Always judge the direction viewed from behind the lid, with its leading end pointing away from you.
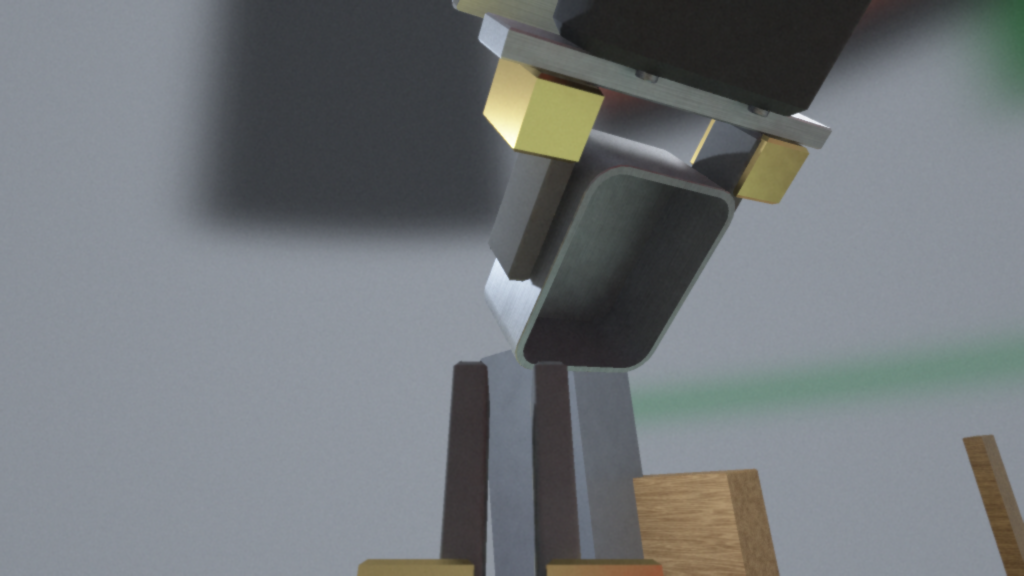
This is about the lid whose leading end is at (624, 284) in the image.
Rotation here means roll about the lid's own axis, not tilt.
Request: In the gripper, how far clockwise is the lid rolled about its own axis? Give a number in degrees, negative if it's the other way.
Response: -2
